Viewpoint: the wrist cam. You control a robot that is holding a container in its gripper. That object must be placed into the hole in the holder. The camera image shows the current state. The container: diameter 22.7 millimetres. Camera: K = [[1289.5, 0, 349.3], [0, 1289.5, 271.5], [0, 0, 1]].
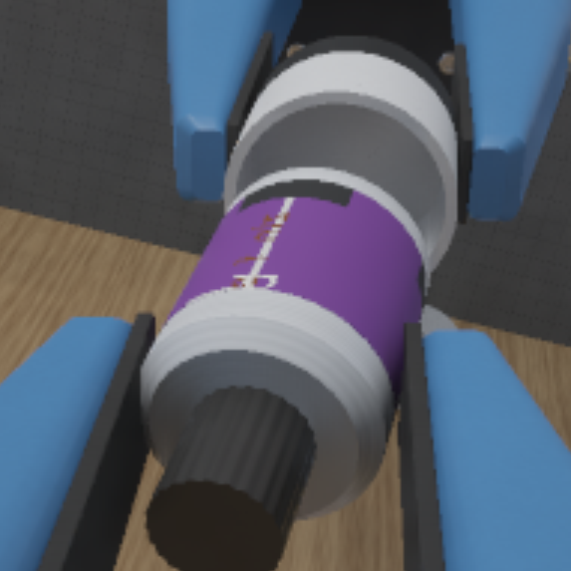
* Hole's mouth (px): [340, 204]
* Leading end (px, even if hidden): [326, 254]
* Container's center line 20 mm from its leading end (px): [282, 364]
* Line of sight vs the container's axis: 34 deg
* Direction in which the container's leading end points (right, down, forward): [0.19, -0.52, 0.83]
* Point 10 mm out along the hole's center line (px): [333, 238]
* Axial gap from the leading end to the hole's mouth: 19.5 mm
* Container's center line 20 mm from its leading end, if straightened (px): [307, 346]
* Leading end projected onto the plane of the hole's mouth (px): [341, 184]
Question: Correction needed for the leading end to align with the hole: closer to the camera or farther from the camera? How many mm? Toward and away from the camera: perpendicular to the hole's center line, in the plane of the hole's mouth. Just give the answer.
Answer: 2.5 mm farther
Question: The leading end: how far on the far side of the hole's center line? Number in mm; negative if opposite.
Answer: -2.5
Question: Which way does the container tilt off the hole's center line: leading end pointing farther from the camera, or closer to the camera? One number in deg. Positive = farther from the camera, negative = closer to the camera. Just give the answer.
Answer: -7
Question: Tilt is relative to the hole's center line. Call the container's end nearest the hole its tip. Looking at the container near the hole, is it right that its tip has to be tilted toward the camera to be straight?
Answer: No
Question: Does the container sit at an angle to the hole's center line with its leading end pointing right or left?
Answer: Right
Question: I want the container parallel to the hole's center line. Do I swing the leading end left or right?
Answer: Left
